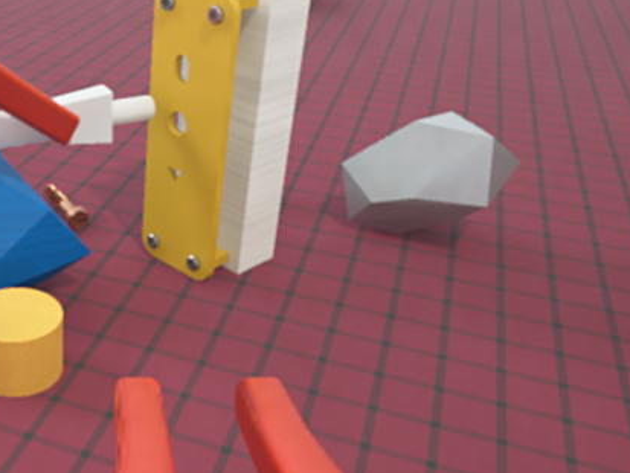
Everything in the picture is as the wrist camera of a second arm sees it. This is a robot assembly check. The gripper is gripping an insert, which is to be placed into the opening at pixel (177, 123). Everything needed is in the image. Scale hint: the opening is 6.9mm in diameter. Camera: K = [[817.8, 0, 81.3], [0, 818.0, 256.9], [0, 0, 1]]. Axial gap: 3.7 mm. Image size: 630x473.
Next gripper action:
Swing the insert's back end 7° down in the image and 16° towards the camera, pivoting on its tip. Shift the insert 6.6 mm down in the image and 4.9 mm towards the camera. Then push it straight in.
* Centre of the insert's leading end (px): (150,107)
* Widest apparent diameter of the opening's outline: 25 px
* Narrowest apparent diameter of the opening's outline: 17 px
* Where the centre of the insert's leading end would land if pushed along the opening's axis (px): (159,104)
